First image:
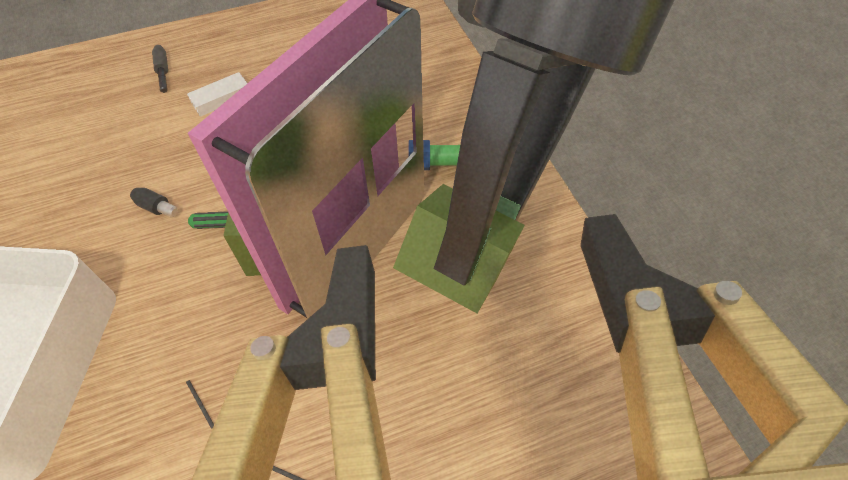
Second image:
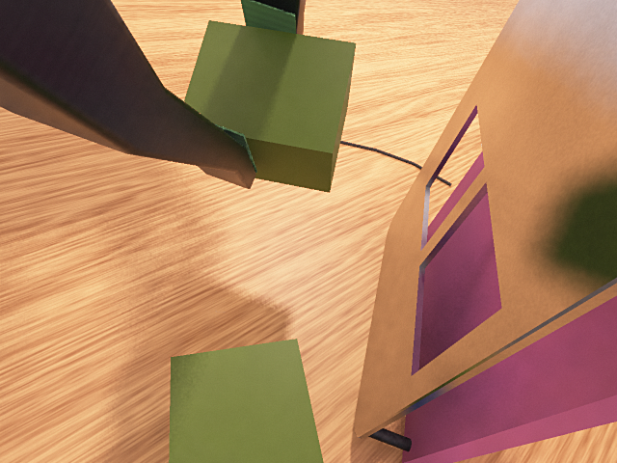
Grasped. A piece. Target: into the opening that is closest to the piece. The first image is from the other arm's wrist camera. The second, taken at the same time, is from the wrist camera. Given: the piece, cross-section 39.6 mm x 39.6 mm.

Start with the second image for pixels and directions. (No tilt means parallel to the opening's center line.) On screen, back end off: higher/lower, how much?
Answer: Lower, 9°
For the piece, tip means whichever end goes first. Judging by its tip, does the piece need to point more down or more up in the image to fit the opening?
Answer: down
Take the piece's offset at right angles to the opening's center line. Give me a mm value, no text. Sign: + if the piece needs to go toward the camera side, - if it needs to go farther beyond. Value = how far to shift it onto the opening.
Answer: -11.9
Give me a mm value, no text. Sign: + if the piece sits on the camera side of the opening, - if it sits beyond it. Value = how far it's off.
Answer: 11.9
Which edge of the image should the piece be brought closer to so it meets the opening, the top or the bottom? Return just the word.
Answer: bottom
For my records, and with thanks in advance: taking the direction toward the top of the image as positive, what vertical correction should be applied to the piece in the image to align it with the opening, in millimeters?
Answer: -5.0 mm
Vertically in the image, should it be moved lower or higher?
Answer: Lower
